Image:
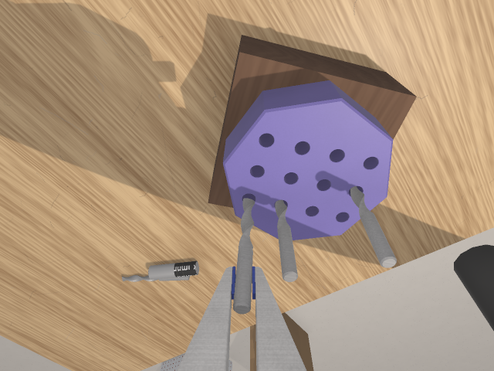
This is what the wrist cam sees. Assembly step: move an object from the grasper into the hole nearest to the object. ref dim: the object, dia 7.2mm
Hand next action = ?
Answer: Tilt the object's tail end 2° right, pivoting on its leading end. Move the object 0.7 mm away from the camera. Then slide it straight in.
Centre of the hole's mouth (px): [248, 199]
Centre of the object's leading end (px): [249, 200]
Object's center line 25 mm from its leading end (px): [247, 229]
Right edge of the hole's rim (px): [255, 199]
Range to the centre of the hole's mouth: 19.1 cm
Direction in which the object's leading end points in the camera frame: [0.05, -0.57, 0.82]
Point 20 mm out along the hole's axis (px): [248, 221]
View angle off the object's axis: 37°
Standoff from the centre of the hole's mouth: 2.4 mm
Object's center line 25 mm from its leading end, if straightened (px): [248, 229]
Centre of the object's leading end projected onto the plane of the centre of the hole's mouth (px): [249, 198]
